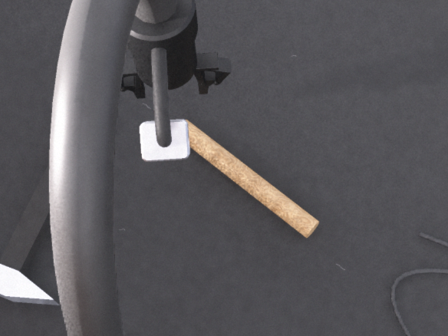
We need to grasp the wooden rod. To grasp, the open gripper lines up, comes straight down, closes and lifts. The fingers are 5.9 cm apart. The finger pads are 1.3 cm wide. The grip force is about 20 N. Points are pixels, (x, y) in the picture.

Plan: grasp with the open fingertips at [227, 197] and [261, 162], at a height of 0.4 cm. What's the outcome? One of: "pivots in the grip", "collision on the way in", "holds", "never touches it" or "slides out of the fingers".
holds
